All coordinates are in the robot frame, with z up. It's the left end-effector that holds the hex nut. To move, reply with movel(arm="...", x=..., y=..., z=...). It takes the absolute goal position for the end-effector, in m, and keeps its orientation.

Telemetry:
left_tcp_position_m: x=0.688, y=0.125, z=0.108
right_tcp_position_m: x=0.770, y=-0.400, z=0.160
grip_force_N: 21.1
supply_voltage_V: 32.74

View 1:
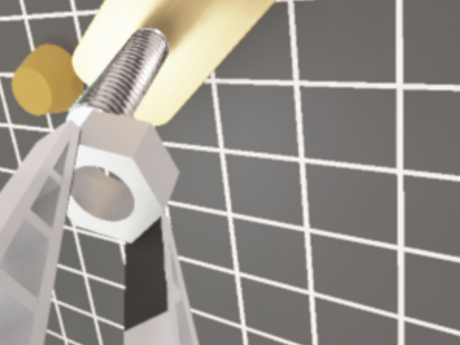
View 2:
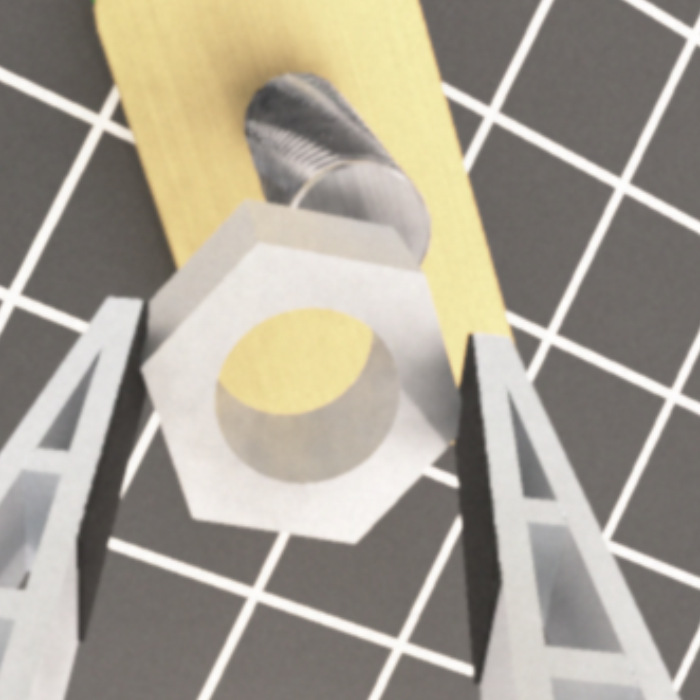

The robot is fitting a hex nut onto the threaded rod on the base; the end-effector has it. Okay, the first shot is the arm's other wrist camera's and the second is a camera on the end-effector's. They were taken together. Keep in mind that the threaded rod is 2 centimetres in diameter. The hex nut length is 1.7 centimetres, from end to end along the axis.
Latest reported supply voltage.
32.74 V
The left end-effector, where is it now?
x=0.688, y=0.125, z=0.108
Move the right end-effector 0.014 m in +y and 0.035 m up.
movel(arm="right", x=0.770, y=-0.386, z=0.195)
